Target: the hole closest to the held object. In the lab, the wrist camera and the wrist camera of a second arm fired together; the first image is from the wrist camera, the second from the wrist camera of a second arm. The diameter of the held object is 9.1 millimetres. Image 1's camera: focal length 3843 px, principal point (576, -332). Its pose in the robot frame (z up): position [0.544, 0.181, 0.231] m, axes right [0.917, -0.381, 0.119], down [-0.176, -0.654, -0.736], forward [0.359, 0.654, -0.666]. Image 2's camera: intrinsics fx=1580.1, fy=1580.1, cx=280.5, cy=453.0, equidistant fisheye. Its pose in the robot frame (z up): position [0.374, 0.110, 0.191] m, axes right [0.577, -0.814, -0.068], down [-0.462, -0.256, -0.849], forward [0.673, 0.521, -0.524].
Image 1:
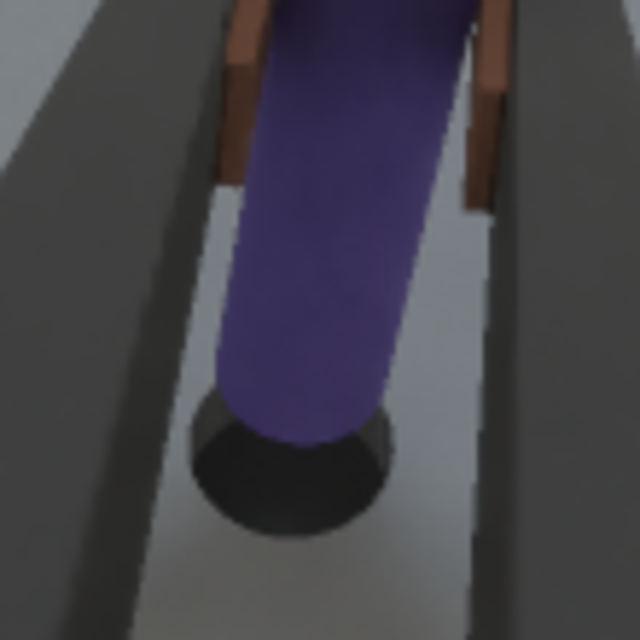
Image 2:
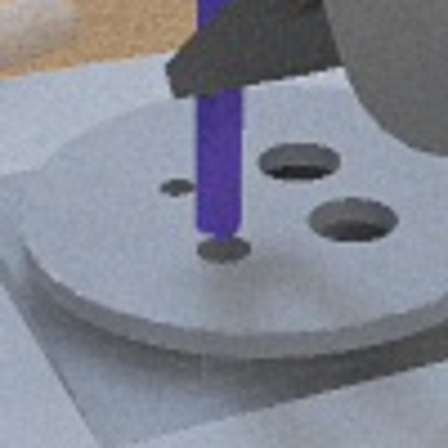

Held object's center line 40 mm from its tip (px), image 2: (220, 37)
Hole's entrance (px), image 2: (223, 248)
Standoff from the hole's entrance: 4 mm
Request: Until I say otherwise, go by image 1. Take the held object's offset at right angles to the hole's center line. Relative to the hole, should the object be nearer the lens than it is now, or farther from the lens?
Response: Nearer
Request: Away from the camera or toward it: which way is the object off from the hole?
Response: away
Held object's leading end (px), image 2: (217, 225)
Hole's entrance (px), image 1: (291, 445)
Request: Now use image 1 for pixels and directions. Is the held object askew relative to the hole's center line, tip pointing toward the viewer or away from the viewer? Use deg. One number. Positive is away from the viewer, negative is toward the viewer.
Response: 0
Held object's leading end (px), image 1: (301, 366)
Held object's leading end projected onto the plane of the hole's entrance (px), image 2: (218, 243)
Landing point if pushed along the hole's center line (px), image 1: (298, 408)
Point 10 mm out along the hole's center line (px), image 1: (299, 346)
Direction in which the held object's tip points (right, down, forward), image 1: [-0.16, 0.64, 0.75]
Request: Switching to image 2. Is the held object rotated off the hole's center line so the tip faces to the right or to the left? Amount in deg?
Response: Left, 3 degrees
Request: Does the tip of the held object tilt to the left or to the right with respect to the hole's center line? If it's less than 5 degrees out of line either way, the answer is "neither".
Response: neither
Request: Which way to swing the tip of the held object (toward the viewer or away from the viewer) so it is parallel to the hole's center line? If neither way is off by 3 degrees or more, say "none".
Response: none
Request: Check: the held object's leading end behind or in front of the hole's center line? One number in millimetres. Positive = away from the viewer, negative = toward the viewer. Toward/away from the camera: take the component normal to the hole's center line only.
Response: 2
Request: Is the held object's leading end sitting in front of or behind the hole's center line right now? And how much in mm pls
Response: Behind, 2 mm
